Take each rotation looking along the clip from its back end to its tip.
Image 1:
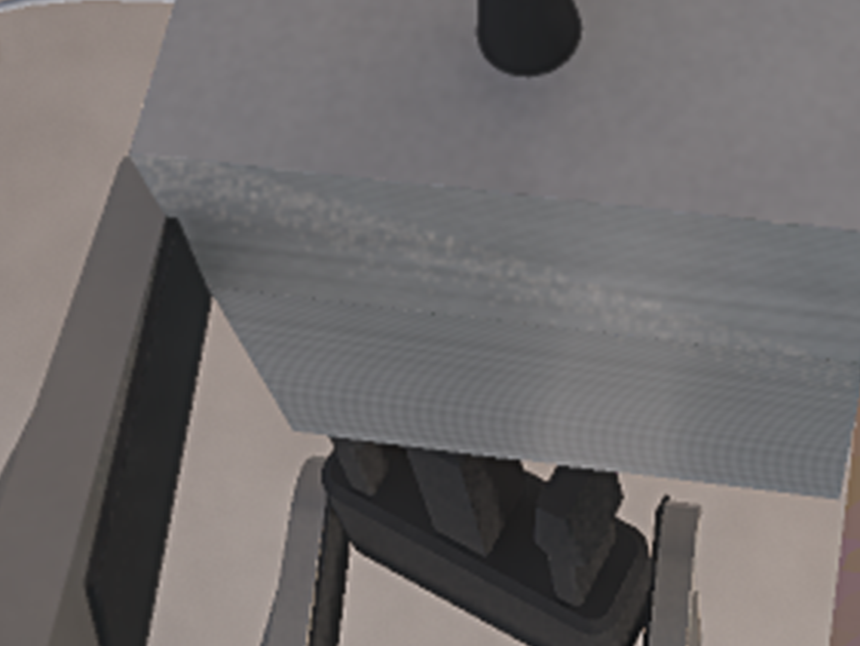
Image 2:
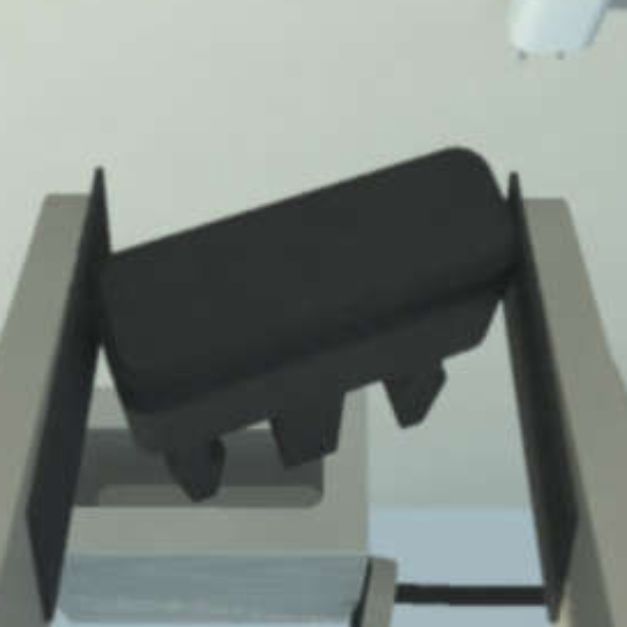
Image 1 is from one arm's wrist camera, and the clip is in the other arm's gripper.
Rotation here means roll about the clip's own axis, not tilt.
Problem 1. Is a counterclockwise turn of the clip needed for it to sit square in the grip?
No
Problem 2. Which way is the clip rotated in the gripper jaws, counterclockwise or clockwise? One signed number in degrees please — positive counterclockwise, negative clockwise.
20
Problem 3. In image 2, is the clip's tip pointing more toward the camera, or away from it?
Away
